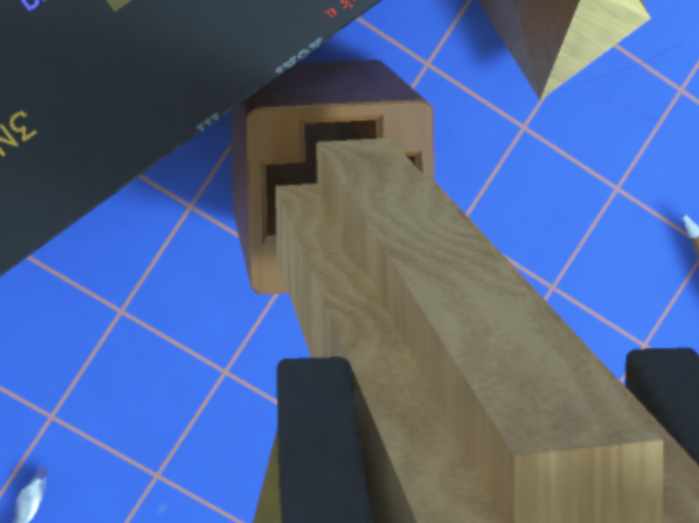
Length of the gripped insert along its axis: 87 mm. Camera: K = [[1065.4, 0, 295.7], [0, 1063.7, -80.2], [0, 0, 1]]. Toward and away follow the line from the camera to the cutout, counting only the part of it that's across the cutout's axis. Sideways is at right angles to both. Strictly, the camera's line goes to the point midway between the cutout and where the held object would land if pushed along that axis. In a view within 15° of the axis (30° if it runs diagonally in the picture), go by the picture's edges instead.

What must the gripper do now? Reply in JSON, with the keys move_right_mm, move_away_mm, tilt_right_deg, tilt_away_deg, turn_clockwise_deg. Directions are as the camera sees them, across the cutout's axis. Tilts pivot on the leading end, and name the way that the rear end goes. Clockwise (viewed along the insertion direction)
{"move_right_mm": -0.1, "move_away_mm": -0.1, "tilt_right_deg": -1, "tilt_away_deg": 0, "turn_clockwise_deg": 0}
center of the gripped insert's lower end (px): [354, 217]
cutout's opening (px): [342, 197]
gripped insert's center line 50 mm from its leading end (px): [447, 371]
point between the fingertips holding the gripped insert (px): [486, 410]
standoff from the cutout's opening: 9.7 mm
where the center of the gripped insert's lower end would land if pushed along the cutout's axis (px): [343, 197]
